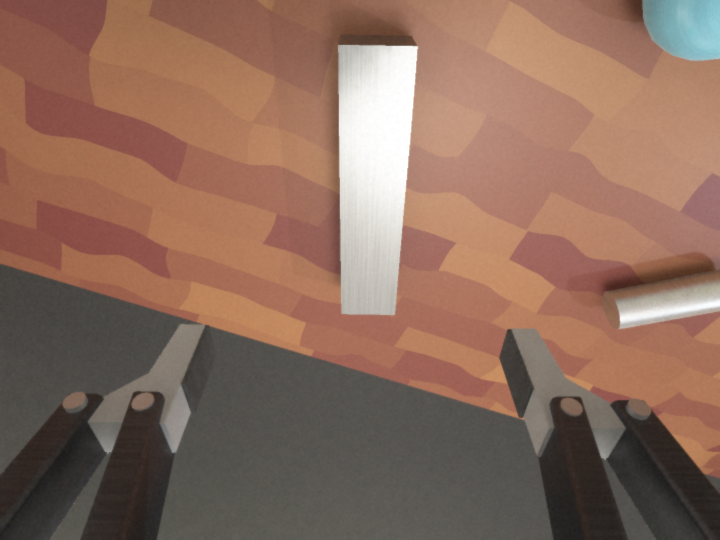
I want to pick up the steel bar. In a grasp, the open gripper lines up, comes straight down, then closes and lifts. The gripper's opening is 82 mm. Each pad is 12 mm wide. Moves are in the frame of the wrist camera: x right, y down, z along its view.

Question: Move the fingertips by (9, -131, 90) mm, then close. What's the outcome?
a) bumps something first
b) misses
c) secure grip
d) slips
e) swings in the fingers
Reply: e
